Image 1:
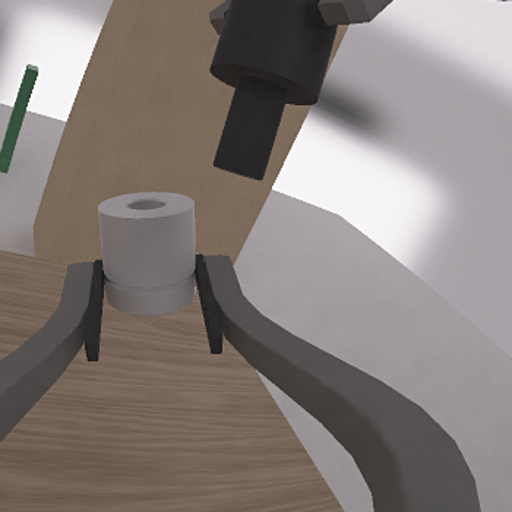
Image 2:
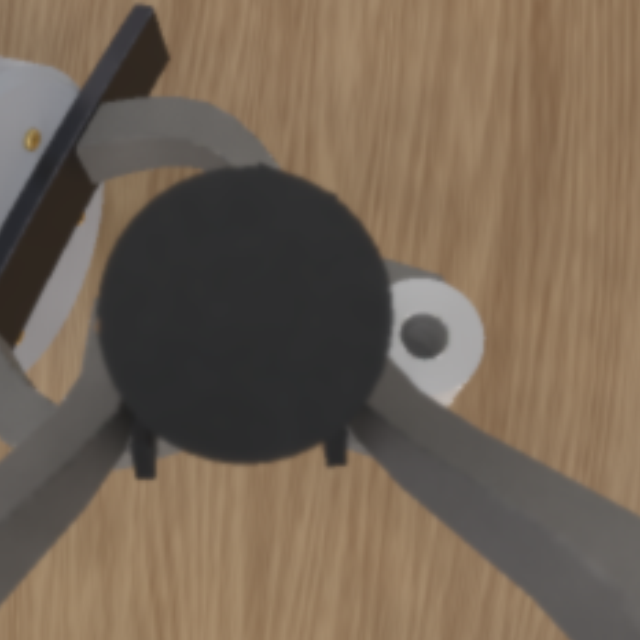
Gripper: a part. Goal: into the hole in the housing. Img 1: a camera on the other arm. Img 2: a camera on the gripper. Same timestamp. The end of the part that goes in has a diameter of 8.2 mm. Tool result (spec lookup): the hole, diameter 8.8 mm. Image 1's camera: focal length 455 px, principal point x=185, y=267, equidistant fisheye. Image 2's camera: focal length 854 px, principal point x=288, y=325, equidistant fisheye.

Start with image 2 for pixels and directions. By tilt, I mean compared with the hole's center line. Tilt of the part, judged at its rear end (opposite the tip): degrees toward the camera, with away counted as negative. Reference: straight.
20°
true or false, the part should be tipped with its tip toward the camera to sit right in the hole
true
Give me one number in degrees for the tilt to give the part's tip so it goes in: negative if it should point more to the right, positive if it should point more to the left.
-8°
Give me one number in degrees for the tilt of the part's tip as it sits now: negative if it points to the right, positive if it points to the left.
+8°
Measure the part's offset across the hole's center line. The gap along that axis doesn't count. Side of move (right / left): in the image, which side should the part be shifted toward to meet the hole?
Right
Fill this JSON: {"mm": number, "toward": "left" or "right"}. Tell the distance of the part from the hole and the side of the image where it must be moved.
{"mm": 33.3, "toward": "right"}
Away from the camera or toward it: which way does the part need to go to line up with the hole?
away
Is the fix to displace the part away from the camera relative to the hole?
Yes
